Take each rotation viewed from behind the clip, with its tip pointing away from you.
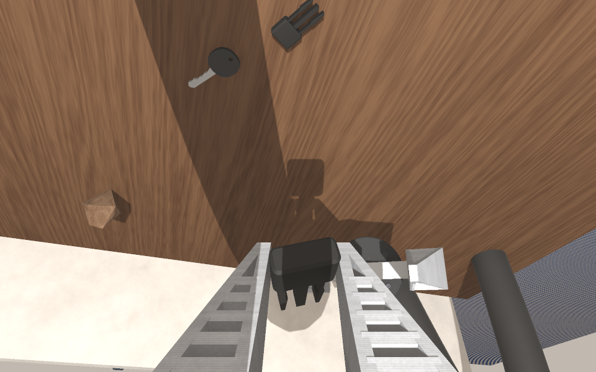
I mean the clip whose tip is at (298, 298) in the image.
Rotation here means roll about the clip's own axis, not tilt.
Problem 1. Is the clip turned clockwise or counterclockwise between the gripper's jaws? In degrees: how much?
Counterclockwise, 14°
